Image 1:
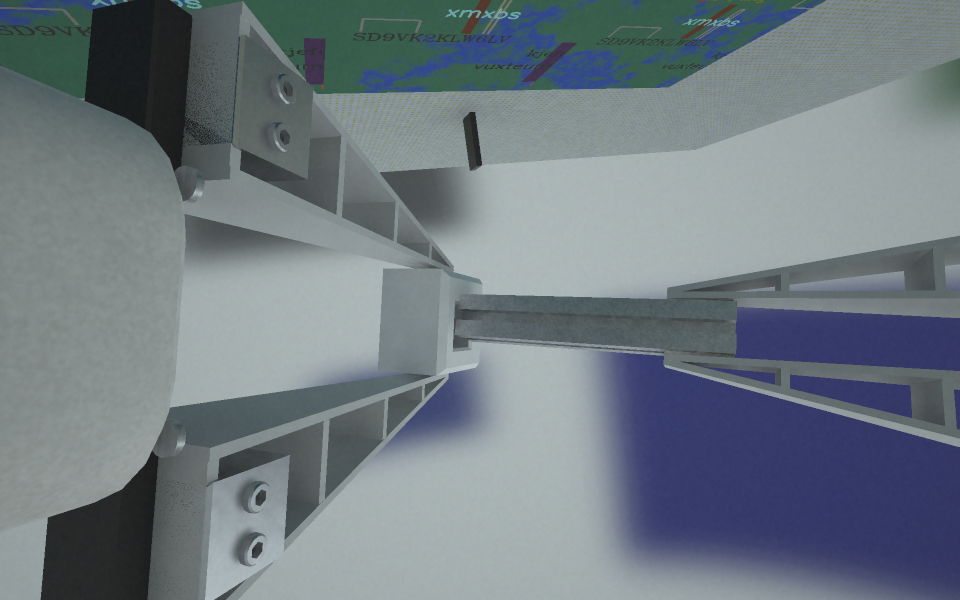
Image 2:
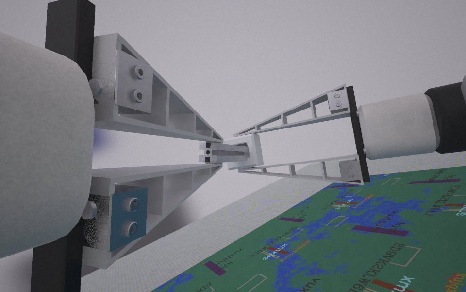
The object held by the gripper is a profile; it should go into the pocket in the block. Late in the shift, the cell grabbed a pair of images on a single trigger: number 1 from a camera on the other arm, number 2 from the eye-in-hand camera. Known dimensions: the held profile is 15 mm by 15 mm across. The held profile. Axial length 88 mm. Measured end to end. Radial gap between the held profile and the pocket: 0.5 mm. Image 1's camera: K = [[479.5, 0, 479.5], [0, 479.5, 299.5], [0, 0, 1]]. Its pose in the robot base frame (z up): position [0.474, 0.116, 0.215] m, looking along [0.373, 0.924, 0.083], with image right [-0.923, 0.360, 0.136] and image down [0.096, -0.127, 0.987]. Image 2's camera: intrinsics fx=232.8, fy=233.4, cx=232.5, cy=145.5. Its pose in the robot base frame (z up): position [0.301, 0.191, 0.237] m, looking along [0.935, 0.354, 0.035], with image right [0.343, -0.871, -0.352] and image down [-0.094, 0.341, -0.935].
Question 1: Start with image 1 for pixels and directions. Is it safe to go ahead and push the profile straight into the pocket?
Not yet. Tilt the profile's back end 4 degrees farther from the camera, pivoting on its leading end. Turn it 11 degrees counterclockwise, as seen from its back end. Move the profile 3.0 mm down in the image. Then guide it straight in.
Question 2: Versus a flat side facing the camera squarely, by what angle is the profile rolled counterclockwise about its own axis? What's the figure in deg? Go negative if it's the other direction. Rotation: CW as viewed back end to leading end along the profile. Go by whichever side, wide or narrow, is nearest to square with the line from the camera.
-11
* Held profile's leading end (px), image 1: [466, 318]
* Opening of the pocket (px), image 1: [463, 326]
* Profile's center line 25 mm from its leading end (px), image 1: [530, 321]
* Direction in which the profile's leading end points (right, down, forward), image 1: [-0.90, -0.03, 0.43]
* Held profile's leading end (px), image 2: [241, 153]
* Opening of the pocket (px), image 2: [241, 150]
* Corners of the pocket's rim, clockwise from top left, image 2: [233, 145], [246, 142], [248, 156], [235, 158]
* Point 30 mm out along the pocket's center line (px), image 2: [230, 150]
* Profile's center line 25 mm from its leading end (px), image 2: [234, 153]
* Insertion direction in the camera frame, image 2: [0.38, 0.02, 0.92]
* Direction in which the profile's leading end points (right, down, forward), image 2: [0.32, 0.04, 0.95]
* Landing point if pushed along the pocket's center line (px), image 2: [241, 153]
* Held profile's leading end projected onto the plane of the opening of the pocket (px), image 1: [464, 318]
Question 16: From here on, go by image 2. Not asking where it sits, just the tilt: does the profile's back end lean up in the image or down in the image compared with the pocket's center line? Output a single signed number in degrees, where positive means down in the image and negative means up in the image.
-1
